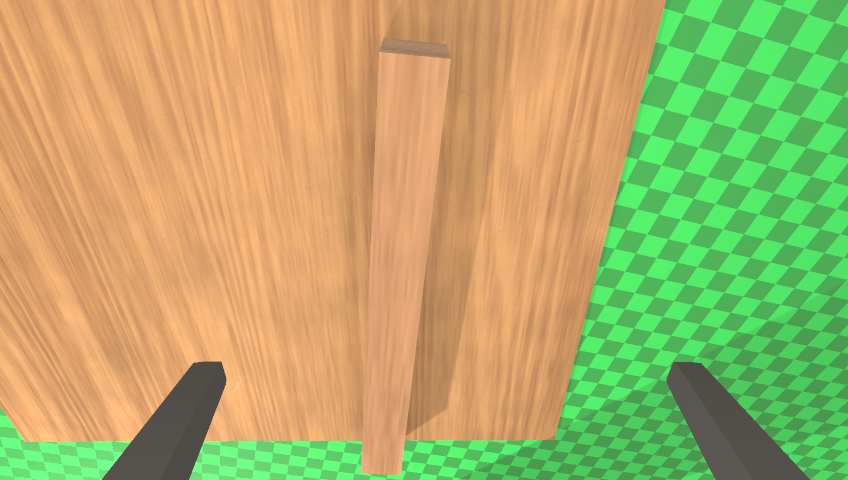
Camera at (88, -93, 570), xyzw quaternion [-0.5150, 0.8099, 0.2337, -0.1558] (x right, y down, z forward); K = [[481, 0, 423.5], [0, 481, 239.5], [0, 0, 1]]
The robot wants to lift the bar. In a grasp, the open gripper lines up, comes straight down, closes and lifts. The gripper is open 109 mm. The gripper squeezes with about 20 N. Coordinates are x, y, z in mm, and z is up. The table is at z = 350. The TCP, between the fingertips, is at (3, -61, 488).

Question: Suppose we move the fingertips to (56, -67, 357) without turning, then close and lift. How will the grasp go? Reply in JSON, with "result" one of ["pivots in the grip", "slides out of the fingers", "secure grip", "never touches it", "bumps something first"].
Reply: {"result": "secure grip"}

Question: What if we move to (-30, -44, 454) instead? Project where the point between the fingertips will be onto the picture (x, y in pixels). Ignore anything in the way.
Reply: (434, 369)

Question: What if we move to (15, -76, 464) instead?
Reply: (475, 259)
